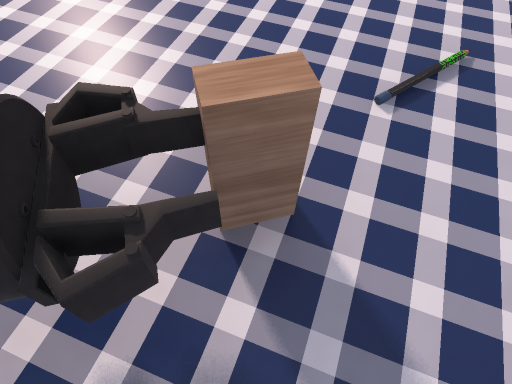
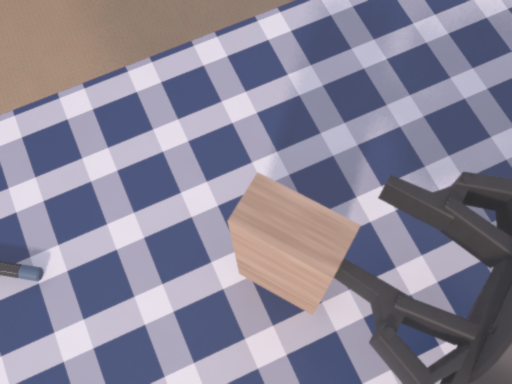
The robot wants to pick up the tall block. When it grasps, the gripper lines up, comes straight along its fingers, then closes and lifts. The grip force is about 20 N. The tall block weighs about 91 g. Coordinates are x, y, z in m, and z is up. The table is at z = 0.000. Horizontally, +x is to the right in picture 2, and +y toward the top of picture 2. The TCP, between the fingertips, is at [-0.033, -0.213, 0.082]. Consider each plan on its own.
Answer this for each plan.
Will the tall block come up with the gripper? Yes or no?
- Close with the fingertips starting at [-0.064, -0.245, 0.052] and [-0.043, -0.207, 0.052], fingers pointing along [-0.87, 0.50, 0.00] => Yes
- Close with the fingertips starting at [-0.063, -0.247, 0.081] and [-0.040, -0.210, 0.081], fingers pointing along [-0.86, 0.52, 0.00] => Yes
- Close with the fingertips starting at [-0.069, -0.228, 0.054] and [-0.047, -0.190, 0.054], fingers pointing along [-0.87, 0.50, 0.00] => No
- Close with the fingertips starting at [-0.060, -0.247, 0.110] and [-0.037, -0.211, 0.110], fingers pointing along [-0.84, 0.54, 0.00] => Yes
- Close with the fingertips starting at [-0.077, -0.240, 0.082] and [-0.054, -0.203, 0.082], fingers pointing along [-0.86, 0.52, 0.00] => Yes
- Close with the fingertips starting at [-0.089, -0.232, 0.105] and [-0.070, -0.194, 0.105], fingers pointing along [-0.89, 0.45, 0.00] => Yes
